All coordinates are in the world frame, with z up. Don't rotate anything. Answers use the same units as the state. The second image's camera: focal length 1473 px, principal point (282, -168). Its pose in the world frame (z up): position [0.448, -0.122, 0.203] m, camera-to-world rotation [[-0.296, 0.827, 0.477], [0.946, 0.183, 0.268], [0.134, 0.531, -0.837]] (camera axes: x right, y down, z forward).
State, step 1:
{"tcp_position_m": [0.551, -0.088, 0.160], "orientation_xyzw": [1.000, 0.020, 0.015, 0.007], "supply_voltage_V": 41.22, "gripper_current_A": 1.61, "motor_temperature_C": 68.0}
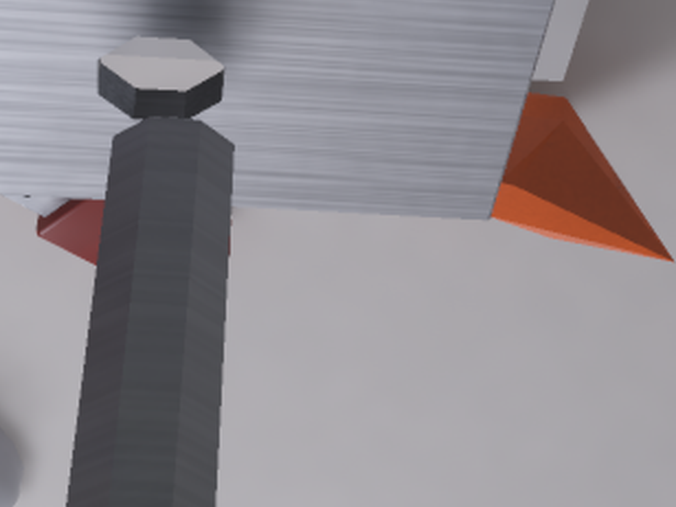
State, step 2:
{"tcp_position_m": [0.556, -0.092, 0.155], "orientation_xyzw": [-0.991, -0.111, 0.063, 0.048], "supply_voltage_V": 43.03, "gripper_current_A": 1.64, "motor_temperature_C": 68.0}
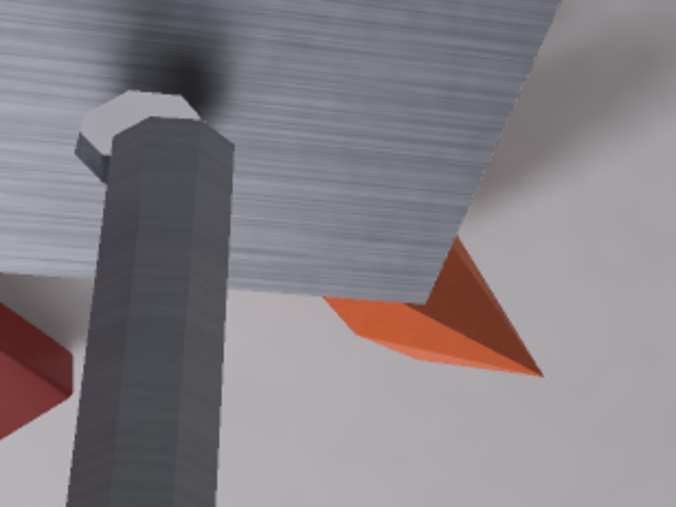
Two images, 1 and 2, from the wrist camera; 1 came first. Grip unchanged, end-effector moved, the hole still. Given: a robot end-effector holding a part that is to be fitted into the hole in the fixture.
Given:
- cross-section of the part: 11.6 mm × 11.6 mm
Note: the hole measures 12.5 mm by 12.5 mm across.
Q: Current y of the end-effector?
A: -0.092
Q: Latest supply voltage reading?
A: 43.03 V
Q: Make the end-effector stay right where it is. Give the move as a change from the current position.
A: [0.000, 0.000, 0.000]
